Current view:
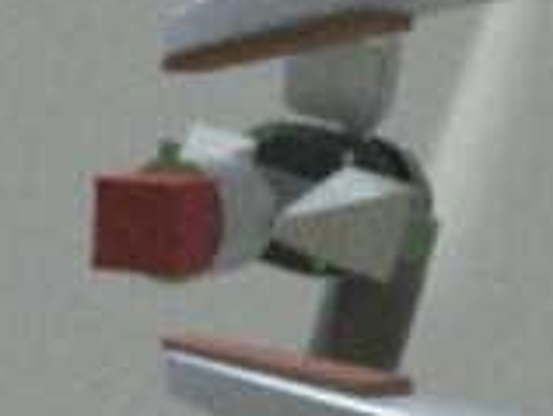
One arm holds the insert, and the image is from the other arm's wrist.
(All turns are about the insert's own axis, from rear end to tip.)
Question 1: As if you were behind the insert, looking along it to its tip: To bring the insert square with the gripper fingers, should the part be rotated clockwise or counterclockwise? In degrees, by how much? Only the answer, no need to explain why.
counterclockwise, 12 degrees
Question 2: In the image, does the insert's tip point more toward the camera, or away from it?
toward
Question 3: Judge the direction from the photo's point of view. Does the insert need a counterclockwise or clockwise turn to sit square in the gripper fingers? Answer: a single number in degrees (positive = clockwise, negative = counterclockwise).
12
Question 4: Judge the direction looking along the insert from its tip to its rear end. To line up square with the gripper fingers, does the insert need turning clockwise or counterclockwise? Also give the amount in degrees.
clockwise, 12 degrees
